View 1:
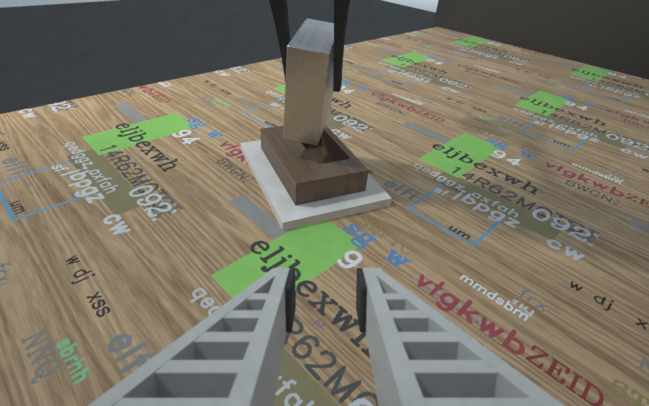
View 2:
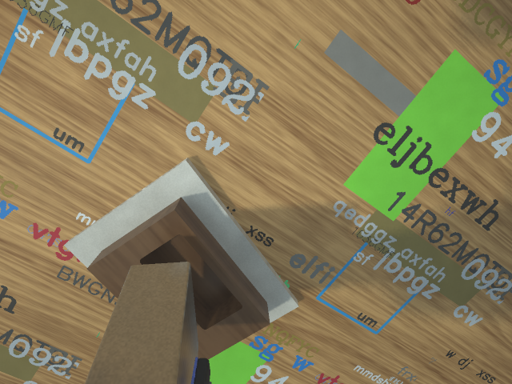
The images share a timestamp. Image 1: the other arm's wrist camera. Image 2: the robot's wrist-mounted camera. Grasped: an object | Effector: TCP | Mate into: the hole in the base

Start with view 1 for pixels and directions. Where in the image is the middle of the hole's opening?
(319, 144)

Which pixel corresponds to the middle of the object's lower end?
(308, 123)

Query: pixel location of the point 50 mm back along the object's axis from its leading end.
(314, 60)

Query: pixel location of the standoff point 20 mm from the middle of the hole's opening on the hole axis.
(321, 121)

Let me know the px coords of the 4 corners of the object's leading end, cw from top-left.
(300, 103), (330, 109), (317, 145), (283, 138)

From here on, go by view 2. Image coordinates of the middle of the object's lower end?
(167, 309)

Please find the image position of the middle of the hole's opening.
(193, 284)

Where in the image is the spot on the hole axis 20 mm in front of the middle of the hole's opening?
(187, 310)

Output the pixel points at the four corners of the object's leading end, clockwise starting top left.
(131, 265), (189, 261), (197, 345), (148, 350)

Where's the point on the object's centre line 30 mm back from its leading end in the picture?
(156, 366)

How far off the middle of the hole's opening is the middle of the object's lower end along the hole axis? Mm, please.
17.2 mm

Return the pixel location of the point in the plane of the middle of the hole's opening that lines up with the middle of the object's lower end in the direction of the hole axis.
(174, 287)

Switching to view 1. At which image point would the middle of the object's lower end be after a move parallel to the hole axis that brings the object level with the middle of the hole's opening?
(307, 143)

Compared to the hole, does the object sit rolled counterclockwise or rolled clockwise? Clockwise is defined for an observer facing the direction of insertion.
clockwise

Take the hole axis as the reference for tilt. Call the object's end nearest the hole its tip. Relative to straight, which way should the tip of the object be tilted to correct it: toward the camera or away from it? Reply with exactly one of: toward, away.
toward

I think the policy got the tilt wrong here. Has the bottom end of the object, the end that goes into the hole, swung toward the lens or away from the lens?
away

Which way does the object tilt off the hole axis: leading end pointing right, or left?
left

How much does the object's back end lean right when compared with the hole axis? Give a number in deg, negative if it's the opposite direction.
2.7
